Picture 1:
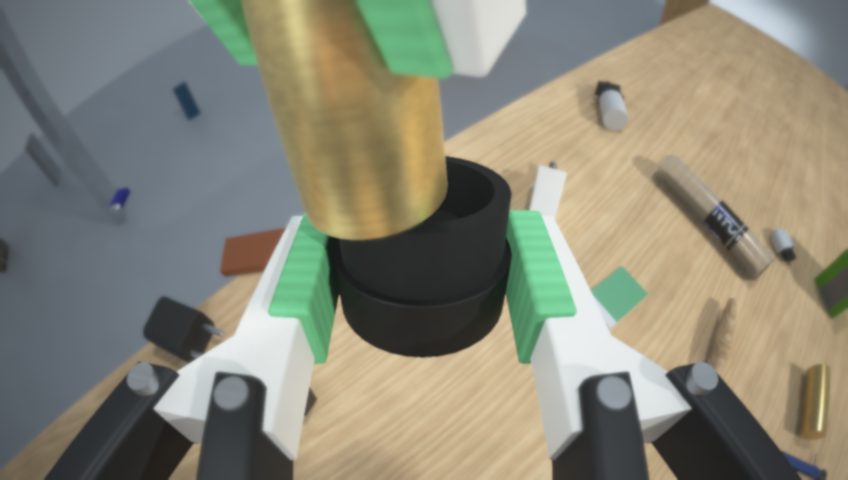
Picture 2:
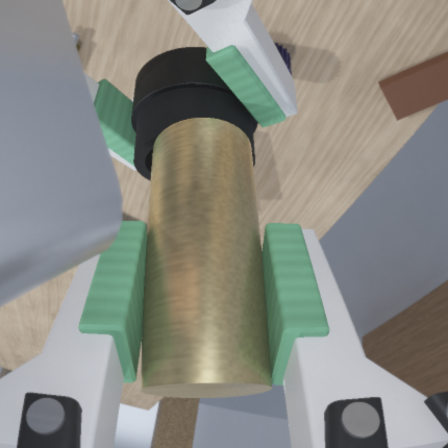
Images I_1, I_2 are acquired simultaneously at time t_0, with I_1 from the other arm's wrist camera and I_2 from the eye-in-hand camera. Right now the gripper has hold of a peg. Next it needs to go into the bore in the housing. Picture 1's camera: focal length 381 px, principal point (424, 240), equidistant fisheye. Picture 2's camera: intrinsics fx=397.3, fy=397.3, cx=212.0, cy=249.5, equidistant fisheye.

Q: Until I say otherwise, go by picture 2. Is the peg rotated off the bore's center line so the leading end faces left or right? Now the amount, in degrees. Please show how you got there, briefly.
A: Leading end at (202, 152)
30 mm back along its center line: (204, 281)
If it were straight, that would be at (203, 289)
The difference has a component of 0.8 px right
At about 5.4 px/mm, that's 0.8 / 5.4 = 0.1 mm
Its back end leans asin(0.1 / 30) = 0° that way
Answer: 0°
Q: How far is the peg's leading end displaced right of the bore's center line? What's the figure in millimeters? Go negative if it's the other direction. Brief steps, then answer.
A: Leading end at (202, 152), bore at (194, 164)
Gap along the axis ≈ 2.5 mm
Pushed straight in, it lands at (202, 142)
Its miss has a component of 7.9 px right
Scale that way ≈ 4.33 px/mm
Offset = 7.9 / 4.33 = 1.8 mm
Answer: 1.8
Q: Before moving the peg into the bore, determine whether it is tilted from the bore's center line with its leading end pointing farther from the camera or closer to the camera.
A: farther
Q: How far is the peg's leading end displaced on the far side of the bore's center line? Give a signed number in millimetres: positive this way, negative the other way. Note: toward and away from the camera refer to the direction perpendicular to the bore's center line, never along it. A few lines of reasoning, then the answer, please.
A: Picture 2: leading end at (202, 152), bore at (194, 164)
Picture 1: leading end at (374, 190), bore at (422, 185)
Let g be the gap along the axis, d the offset away from picture 2's camera, and s the offset to the right in picture 2
s ≈ 1.8 mm
In picture 2 it looks -2.5 mm out along the axis: 0.87 g + 0.49 d - 0.01 s = -2.5
In picture 1 it looks -7.0 mm across the axis (right is positive): 0.57 d - 0.82 s = -7.0
Solving: g = 2.6 mm, d = -9.7 mm
Answer: -9.7
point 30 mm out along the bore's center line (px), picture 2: (194, 286)
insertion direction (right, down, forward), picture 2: [-0.01, -0.96, 0.29]
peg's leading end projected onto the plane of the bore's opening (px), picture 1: (375, 205)
